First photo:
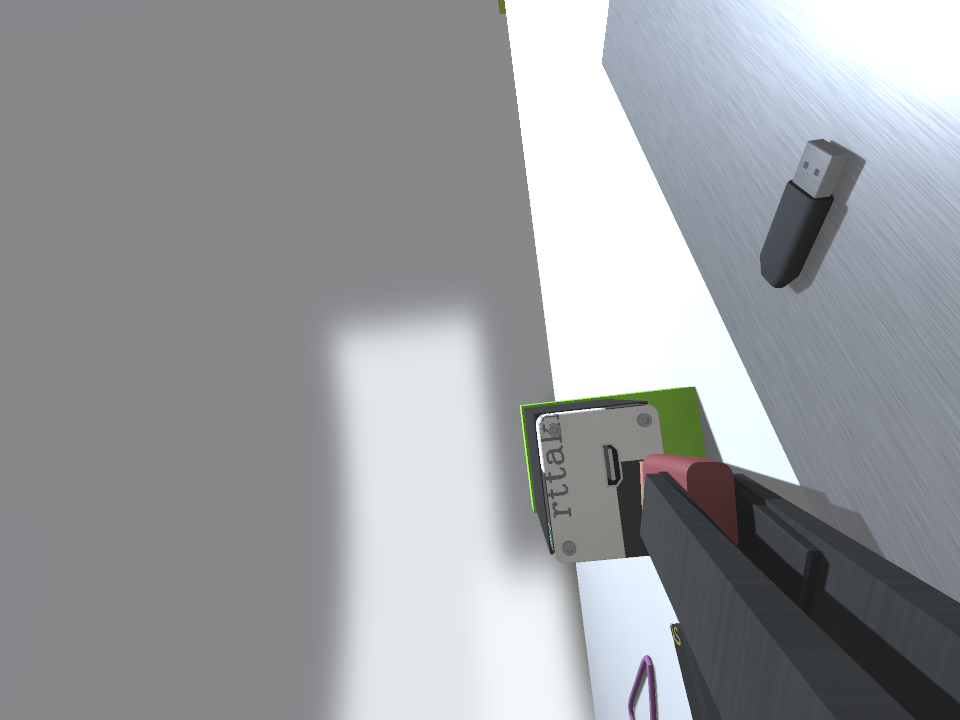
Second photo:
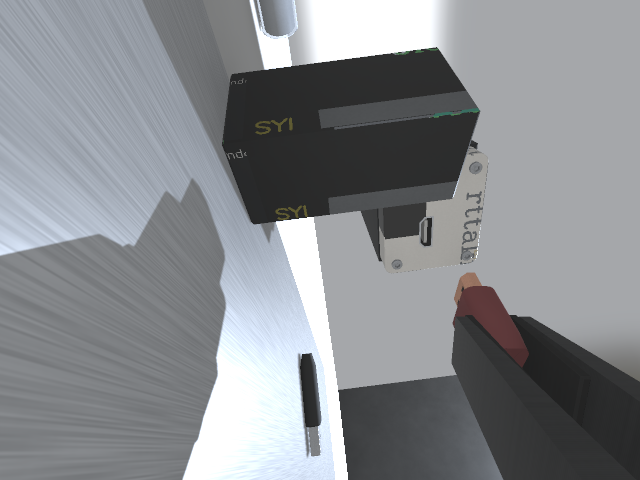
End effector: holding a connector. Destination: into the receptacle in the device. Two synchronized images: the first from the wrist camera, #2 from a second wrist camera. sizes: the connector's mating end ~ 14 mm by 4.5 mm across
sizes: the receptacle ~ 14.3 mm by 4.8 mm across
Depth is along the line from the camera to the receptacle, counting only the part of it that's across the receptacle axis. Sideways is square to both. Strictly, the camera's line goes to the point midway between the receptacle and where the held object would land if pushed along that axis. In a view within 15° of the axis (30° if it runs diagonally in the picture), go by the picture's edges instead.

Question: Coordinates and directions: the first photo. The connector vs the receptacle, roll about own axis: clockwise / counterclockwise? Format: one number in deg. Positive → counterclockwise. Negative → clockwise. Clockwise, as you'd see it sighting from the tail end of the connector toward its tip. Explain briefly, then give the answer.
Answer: Across its tip, its midline runs from (647, 461) to (650, 514)
Matched to the receptacle, that would run from (644, 461) to (653, 514)
So it's rolled about 7° clockwise
Answer: -7
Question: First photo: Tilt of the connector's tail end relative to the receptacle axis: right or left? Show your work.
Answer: Tip at (648, 487)
30 mm back along its center line: (706, 505)
If it were straight, that would be at (697, 517)
The difference has a component of 10.3 px right
At about 5.0 px/mm, that's 10.3 / 5.0 = 2.1 mm
Its tail end leans asin(2.1 / 30) = 4° that way, so its tip points left
Answer: right
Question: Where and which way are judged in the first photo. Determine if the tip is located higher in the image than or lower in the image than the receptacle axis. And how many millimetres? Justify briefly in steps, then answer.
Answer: Tip at (648, 487), receptacle at (612, 464)
Gap along the axis ≈ 39.6 mm
Pushed straight in, it lands at (612, 464)
Its miss has a component of 0.2 px up in the image
Scale that way ≈ 2.81 px/mm
Offset = 0.2 / 2.81 = 0.1 mm
Answer: 0.1 mm higher
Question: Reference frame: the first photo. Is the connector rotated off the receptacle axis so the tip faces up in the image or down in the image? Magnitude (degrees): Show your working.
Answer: Tip at (648, 487)
30 mm back along its center line: (706, 505)
If it were straight, that would be at (697, 517)
The difference has a component of 12.4 px up in the image
At about 4.95 px/mm, that's 12.4 / 4.95 = 2.5 mm
Its tail end leans asin(2.5 / 30) = 5° that way, so its tip points down in the image
Answer: 5 deg down
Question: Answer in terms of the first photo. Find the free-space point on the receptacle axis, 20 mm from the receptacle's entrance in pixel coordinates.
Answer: (628, 474)
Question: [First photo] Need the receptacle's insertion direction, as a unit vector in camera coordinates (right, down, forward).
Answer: [0.06, 0.06, 1.00]
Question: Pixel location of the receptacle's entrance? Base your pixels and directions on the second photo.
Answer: (426, 232)
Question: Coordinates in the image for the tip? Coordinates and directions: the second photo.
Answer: (463, 287)
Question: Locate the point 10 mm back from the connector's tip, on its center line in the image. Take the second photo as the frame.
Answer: (473, 309)
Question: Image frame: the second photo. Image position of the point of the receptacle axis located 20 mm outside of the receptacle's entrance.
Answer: (442, 256)
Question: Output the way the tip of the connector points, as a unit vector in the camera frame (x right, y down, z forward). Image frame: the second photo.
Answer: [0.01, -0.55, 0.83]
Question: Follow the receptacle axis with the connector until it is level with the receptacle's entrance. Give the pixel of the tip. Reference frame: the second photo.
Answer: (426, 232)
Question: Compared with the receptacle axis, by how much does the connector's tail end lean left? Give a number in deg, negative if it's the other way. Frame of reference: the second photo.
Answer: 6
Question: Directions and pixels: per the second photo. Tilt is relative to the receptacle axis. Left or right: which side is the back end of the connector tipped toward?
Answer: Left
